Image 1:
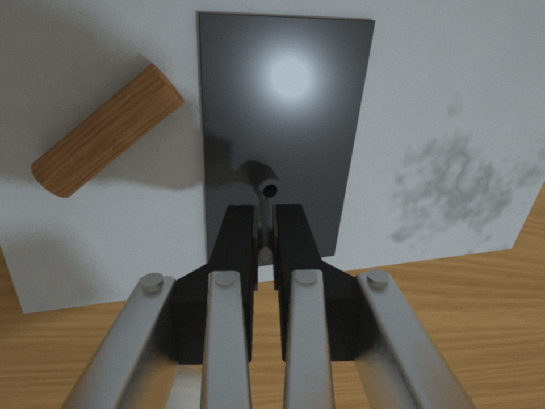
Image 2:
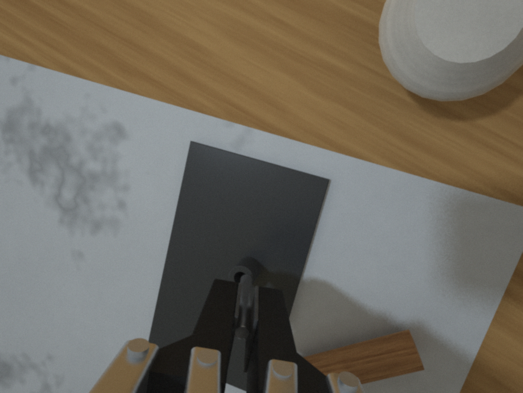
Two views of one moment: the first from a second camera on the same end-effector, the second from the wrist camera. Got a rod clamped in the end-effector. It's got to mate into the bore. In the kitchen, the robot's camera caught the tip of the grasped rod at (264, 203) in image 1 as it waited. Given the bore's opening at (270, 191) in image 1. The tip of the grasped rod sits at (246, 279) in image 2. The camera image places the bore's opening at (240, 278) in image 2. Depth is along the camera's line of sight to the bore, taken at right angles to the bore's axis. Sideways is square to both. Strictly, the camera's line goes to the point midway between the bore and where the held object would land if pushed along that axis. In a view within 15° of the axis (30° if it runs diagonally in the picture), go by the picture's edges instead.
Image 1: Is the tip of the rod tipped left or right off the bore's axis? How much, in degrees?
right, 11°
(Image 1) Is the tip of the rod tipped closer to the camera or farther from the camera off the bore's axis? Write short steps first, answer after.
Tip at (264, 203)
30 mm back along its center line: (265, 248)
If it were straight, that would be at (291, 252)
The difference has a component of 13.7 px closer to the camera
At about 2.56 px/mm, that's 13.7 / 2.56 = 5.4 mm
Its tail end leans asin(5.4 / 30) = 10° that way, so its tip points farther from the camera
Answer: farther
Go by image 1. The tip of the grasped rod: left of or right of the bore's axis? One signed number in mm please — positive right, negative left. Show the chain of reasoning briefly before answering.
Tip at (264, 203), bore at (270, 191)
Gap along the axis ≈ 4.3 mm
Pushed straight in, it lands at (261, 197)
Its miss has a component of 10.5 px left
Scale that way ≈ 2.67 px/mm
Offset = 10.5 / 2.67 = 3.9 mm
Answer: -3.9
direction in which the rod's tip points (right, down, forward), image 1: [-0.02, -0.44, 0.90]
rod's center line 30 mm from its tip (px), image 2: (242, 326)
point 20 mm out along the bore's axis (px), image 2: (223, 298)
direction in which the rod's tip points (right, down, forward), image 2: [0.00, -0.26, 0.97]
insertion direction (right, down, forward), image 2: [0.24, -0.13, 0.96]
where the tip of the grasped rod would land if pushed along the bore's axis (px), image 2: (249, 275)
